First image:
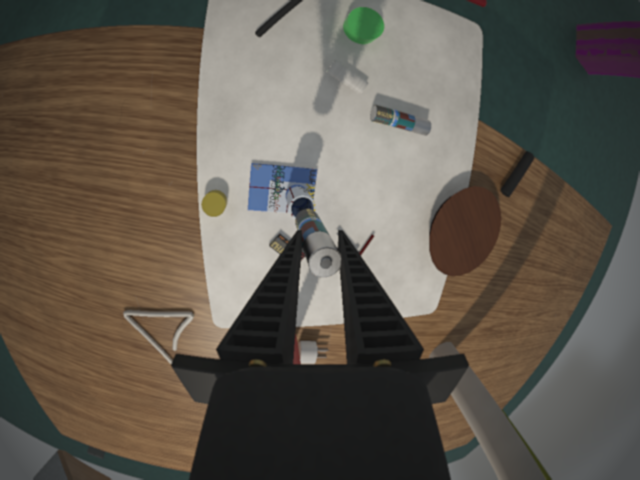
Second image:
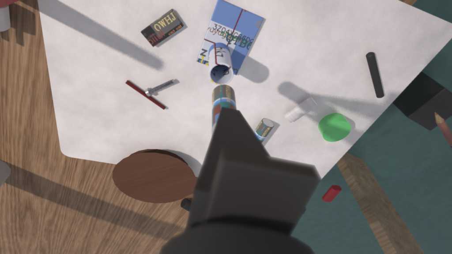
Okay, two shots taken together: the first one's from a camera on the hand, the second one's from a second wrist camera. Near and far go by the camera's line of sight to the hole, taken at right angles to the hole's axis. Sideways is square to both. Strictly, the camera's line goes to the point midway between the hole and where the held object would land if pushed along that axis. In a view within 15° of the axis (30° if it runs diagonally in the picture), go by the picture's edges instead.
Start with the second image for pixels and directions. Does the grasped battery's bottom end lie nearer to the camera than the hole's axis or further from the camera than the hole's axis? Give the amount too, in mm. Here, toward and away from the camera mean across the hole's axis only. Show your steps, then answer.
The second image: leading end at (223, 94), hole at (221, 74)
The first image: leading end at (307, 220), hole at (302, 208)
Let g be the gap along the axis, d the offset away from the second image's camera, and s the offset to the right in the second image
s ≈ 0.6 mm
In the second image it looks 15.6 mm out along the axis: 0.47 g + 0.88 d = 15.6
In the first image it looks -0.6 mm across the axis (right is positive): 1.0 d + 0.07 s = -0.6
Solving: g = 34.4 mm, d = -0.6 mm
Final answer: 0.6 mm nearer
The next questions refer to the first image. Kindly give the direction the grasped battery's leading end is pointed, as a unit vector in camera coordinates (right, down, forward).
[-0.19, -0.40, 0.90]
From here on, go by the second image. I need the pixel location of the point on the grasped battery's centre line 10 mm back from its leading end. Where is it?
(223, 101)
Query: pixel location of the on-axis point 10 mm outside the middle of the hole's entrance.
(221, 79)
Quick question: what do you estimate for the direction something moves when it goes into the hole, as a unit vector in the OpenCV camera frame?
[-0.06, -0.65, 0.76]
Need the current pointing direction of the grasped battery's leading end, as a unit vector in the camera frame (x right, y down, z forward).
[-0.04, -0.65, 0.76]
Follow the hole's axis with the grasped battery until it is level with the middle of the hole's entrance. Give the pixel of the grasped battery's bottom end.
(221, 73)
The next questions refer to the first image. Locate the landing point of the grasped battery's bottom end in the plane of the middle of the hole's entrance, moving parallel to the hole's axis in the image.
(301, 207)
